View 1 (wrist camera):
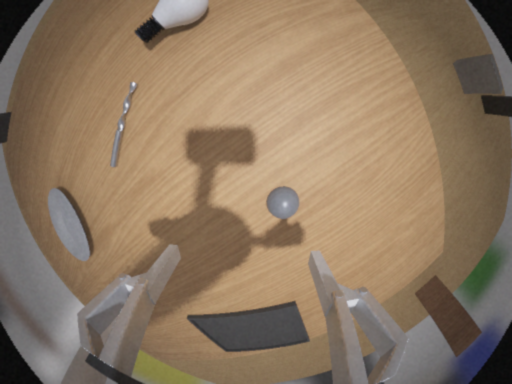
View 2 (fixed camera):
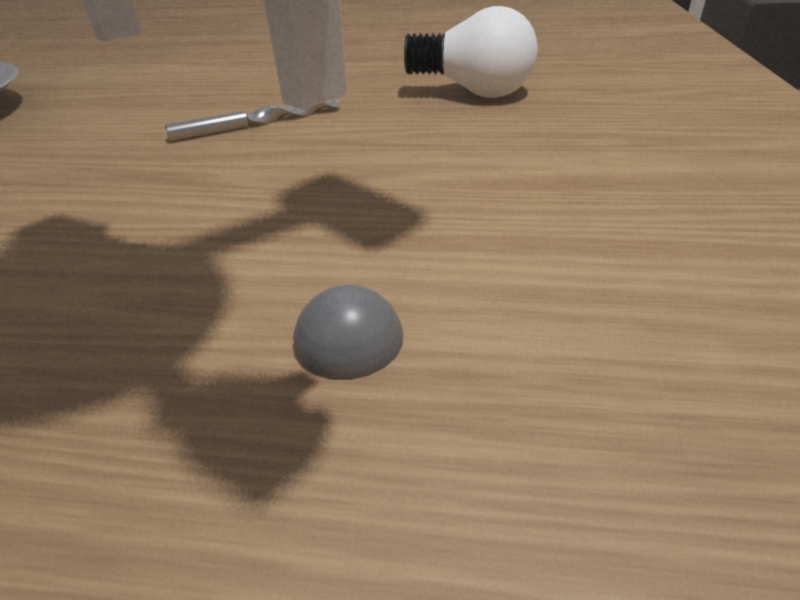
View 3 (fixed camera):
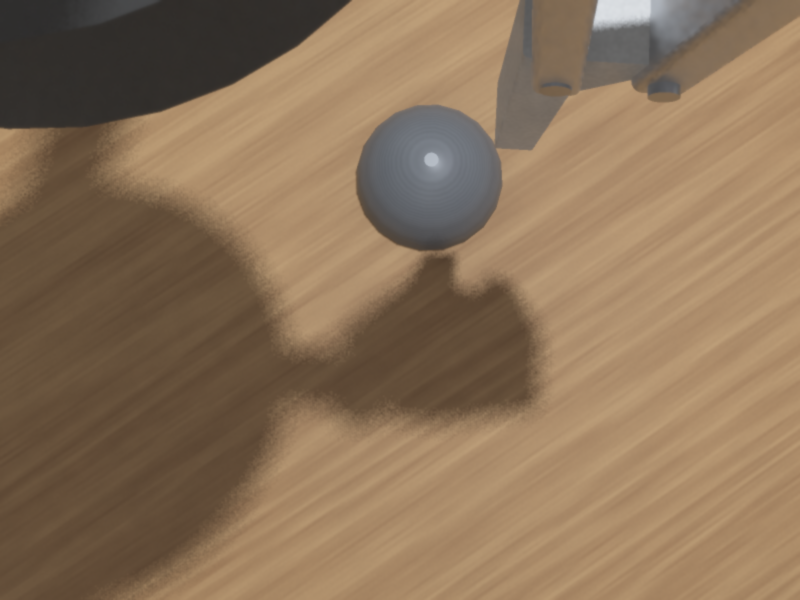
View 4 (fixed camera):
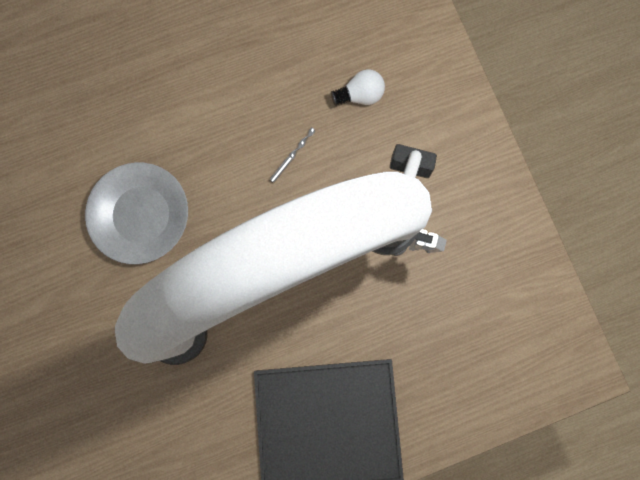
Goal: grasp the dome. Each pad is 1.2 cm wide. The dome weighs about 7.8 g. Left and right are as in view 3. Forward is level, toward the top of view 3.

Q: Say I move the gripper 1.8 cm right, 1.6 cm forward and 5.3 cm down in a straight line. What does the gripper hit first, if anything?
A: Nothing
